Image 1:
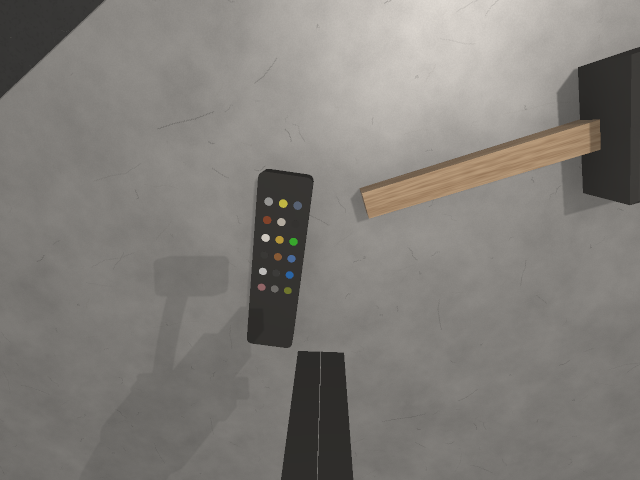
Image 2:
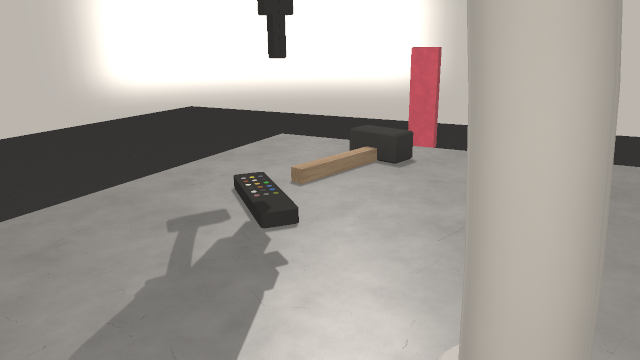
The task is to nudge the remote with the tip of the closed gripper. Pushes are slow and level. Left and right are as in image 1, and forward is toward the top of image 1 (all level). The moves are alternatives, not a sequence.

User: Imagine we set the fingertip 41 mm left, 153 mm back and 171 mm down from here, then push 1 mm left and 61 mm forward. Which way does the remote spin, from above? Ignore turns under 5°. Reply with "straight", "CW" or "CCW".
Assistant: straight

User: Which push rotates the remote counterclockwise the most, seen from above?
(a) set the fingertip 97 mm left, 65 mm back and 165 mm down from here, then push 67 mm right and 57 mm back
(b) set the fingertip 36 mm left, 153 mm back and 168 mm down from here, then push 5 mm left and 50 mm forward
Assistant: (a)

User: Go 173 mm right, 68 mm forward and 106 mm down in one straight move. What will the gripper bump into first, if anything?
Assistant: Nothing

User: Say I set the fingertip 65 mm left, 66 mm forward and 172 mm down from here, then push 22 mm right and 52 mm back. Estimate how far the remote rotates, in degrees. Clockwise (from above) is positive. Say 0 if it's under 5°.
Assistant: 15

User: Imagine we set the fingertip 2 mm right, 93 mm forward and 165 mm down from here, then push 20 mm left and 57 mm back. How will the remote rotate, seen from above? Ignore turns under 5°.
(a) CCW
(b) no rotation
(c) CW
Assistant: b

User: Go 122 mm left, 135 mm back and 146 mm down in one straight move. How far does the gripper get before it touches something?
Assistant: All the way

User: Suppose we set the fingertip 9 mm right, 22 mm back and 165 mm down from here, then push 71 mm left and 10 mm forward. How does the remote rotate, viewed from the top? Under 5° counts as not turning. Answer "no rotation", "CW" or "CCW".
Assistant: CCW

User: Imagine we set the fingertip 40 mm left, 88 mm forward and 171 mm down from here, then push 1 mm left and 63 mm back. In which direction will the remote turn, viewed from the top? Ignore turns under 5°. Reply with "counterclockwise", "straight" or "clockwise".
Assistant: straight

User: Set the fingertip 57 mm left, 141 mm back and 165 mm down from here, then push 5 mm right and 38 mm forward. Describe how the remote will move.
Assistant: It slides along with almost no turn.

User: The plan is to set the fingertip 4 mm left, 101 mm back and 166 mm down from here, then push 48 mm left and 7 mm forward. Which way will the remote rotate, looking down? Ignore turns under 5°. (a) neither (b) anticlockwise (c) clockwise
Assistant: c

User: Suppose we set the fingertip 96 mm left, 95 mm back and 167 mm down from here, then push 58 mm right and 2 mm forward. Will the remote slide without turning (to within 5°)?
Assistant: No

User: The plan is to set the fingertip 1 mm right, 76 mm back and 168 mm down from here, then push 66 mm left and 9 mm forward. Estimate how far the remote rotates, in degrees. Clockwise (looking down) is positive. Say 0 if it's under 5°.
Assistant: 30

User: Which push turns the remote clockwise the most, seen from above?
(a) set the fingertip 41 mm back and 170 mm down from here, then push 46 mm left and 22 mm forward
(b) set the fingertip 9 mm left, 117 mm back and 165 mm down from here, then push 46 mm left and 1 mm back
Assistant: (b)
